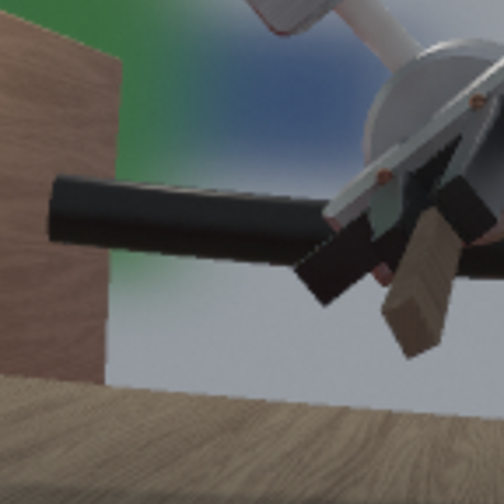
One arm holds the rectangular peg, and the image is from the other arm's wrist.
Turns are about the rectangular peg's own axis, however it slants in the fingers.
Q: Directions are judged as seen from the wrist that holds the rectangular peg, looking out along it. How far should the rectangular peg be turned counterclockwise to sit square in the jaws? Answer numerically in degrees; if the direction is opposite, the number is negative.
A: -11
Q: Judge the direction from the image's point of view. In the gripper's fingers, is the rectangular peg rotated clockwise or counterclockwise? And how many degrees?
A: 11 degrees clockwise
